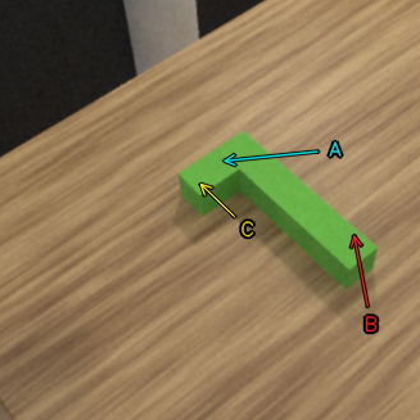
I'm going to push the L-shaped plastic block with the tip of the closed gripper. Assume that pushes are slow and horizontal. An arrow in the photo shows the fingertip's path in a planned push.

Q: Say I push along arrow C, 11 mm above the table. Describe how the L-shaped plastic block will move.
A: It slides, and turns clockwise by about 15° (seen from above).
